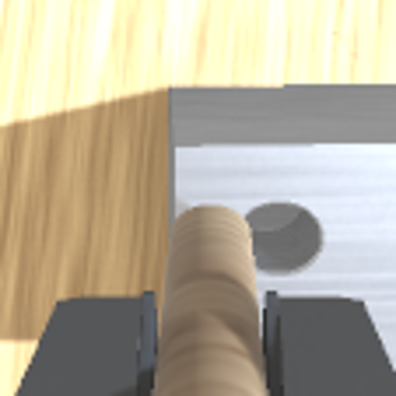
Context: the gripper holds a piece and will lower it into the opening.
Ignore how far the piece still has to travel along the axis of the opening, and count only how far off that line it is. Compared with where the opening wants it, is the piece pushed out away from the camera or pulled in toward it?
Pulled in

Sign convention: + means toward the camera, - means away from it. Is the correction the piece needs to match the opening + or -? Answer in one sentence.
The correction is -.

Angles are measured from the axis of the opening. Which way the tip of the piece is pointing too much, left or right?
It points too much to the right.

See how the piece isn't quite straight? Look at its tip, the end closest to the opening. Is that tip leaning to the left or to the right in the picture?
Right

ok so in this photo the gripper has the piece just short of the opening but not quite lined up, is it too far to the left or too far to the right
too far to the left

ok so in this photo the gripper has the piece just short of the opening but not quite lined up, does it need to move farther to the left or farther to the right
farther to the right
